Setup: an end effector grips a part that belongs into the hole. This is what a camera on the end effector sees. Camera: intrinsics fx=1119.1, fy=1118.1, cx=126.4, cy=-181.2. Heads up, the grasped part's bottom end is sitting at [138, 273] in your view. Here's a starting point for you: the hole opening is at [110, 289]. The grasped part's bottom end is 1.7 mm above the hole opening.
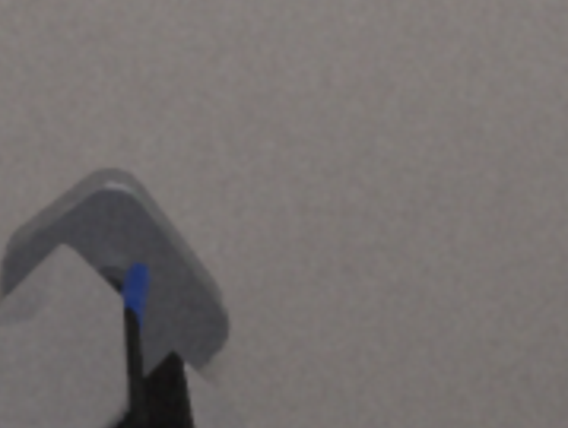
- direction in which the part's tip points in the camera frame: [0.08, 0.06, 0.99]
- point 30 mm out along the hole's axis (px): [113, 403]
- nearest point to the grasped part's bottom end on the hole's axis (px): [110, 294]
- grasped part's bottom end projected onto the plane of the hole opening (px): [138, 268]
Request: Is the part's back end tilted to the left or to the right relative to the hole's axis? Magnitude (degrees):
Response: left, 6°
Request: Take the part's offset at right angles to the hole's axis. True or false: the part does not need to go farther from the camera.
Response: False
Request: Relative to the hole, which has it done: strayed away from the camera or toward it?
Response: toward
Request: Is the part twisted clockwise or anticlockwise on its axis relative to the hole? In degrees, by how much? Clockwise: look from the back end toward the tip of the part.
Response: Can't tell exactly from this view: probably between 14° clockwise and 16° anticlockwise. A closer look or another angle would help.
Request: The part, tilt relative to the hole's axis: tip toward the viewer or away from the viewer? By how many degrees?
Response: away, 3°
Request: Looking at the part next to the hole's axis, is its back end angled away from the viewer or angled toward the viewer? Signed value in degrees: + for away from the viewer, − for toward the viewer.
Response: -3
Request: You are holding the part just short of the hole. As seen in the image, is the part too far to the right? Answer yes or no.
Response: Yes
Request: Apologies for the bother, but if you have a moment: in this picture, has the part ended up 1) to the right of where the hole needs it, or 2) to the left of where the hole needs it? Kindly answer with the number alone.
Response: 1
